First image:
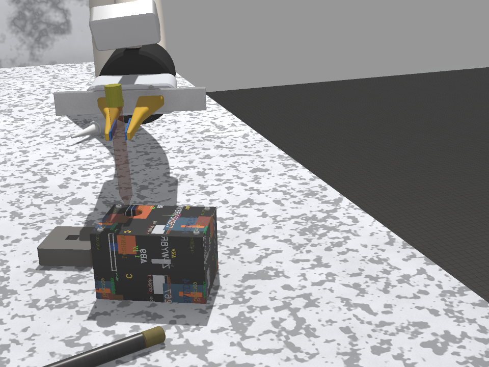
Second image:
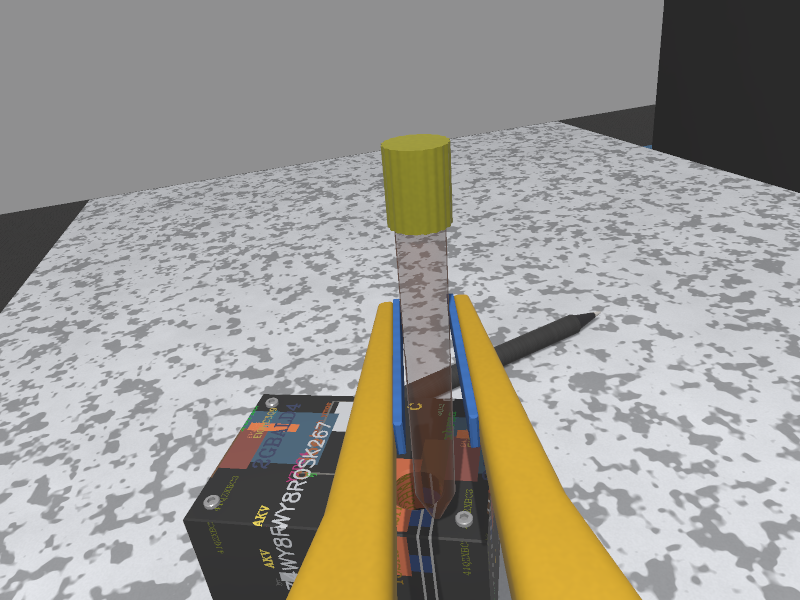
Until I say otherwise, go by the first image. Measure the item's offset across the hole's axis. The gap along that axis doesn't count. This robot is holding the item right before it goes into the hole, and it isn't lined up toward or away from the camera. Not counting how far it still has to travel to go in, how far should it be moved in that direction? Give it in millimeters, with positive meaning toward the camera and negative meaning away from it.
+11 mm
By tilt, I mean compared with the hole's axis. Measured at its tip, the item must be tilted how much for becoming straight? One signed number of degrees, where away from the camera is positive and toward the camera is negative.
+2°
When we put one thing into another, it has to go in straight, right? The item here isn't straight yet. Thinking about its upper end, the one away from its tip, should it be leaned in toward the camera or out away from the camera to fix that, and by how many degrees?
In toward the camera, 2 degrees.
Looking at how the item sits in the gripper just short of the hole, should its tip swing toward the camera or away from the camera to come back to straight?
Its tip should swing 2° away from the camera.
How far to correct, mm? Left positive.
-3 mm
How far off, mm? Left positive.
3 mm
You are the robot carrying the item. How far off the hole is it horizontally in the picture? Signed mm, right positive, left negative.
-3 mm
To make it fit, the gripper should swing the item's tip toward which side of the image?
Left
